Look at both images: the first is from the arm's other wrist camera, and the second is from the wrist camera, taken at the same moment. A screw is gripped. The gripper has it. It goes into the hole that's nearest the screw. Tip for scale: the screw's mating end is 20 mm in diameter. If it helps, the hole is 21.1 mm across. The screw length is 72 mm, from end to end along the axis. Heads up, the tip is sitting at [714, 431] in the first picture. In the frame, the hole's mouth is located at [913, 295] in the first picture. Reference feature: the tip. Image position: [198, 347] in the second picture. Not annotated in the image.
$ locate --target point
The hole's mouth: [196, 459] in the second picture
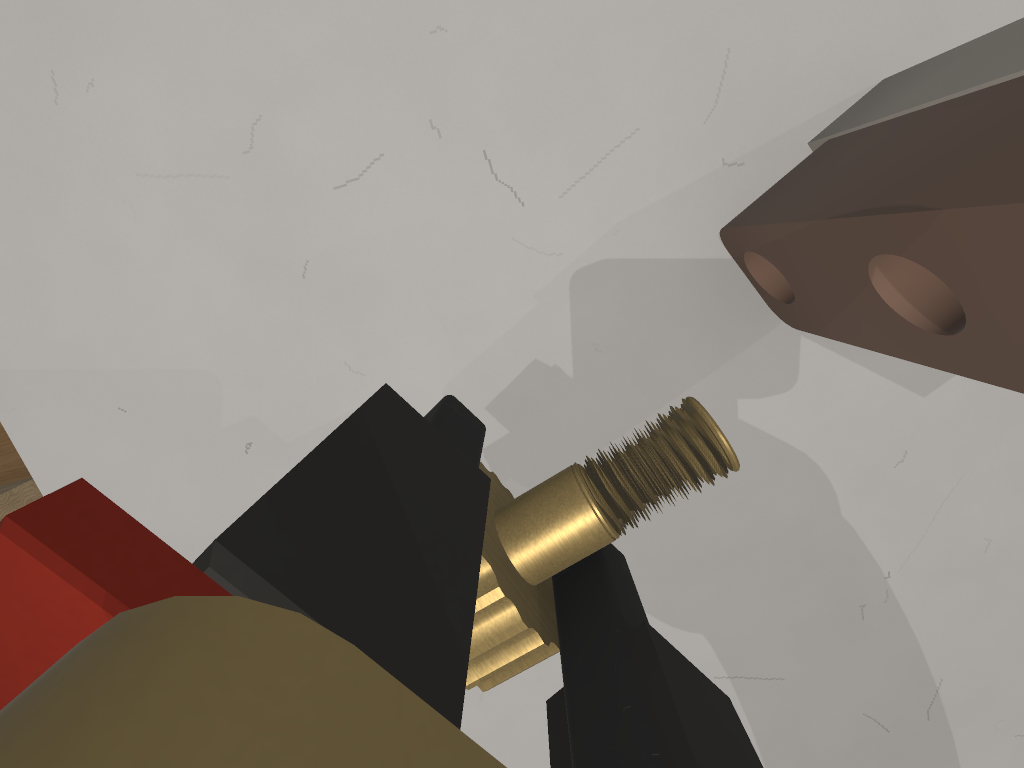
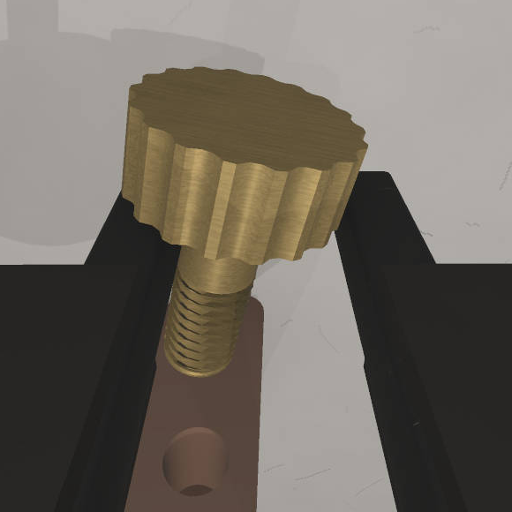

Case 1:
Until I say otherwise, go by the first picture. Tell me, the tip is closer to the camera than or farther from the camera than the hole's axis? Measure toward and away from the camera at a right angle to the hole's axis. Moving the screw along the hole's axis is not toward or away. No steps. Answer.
farther
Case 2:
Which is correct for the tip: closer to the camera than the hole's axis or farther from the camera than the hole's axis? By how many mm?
farther, 4.5 mm
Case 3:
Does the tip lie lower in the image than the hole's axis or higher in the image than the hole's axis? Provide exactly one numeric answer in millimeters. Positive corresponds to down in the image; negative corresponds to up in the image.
-2.4
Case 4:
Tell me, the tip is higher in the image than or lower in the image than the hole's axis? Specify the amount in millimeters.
higher, 2.4 mm
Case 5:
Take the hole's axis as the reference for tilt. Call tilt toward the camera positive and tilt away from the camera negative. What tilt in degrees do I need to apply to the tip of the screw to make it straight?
+4°
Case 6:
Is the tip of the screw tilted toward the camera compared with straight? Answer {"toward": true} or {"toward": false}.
{"toward": false}
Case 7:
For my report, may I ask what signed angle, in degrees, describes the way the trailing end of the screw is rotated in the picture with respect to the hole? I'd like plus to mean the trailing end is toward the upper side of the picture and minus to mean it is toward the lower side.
+7°
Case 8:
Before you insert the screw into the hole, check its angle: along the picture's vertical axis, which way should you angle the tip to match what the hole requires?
Up
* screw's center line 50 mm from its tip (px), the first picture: [525, 540]
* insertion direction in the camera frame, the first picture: [0.75, -0.64, -0.16]
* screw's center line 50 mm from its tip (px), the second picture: [231, 199]
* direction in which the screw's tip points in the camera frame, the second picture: [-0.21, 0.85, 0.48]
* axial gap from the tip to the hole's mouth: 46.2 mm
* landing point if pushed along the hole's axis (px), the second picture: [198, 443]
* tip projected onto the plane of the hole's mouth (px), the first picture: [895, 293]
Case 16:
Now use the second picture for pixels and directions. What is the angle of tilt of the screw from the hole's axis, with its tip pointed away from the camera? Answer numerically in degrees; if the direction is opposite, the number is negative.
+1
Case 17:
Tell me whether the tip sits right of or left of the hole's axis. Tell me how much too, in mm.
right, 0.6 mm
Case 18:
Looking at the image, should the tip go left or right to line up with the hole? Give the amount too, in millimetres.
left, 0.6 mm
